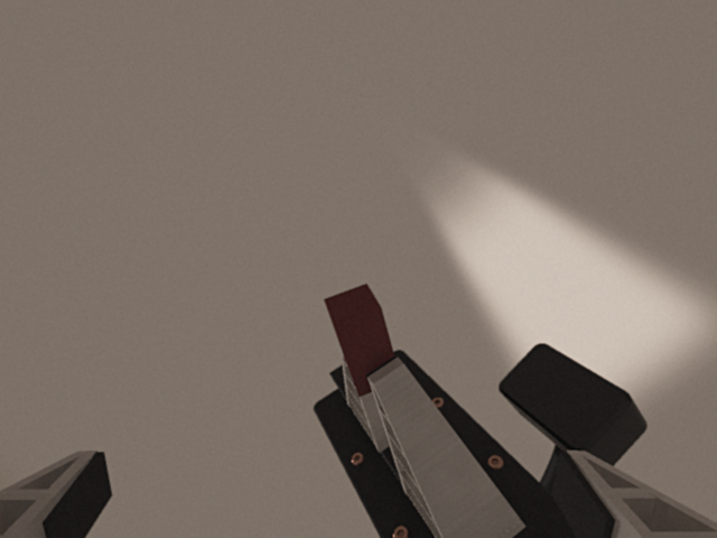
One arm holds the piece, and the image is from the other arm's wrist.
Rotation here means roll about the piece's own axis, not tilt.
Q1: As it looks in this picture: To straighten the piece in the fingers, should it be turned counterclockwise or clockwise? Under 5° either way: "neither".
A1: Counterclockwise

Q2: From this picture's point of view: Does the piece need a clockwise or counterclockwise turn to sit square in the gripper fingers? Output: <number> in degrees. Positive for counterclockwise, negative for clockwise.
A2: 10

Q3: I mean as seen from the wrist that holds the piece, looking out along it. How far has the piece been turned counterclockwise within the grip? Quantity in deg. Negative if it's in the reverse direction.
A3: 10
